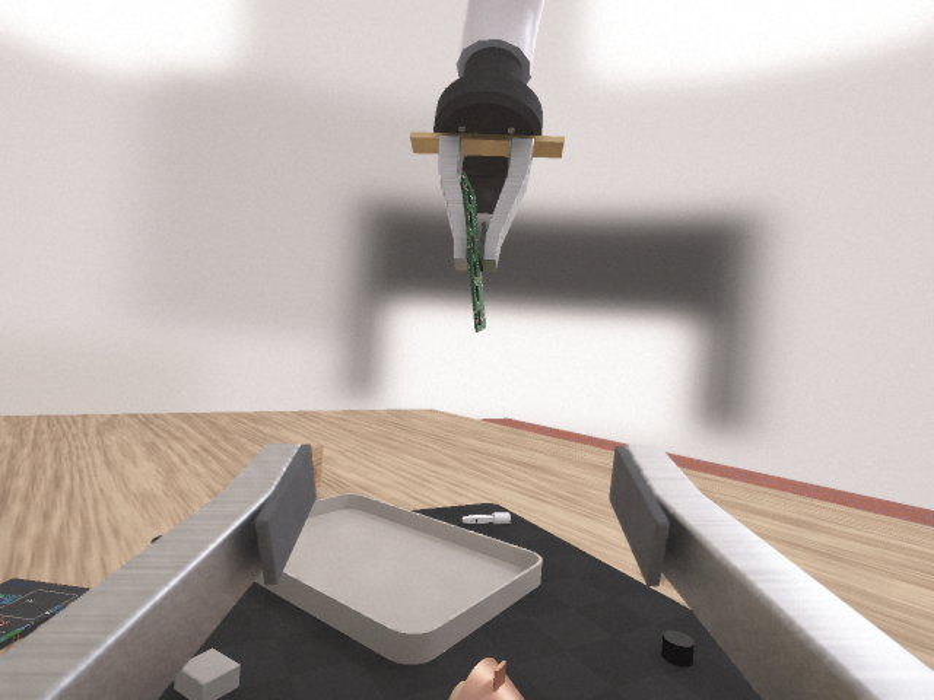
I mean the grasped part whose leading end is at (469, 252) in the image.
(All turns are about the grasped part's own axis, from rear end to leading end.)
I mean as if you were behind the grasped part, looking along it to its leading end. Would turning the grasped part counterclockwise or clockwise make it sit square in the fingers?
counterclockwise
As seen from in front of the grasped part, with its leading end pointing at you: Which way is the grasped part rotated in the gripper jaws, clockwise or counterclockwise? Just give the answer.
counterclockwise
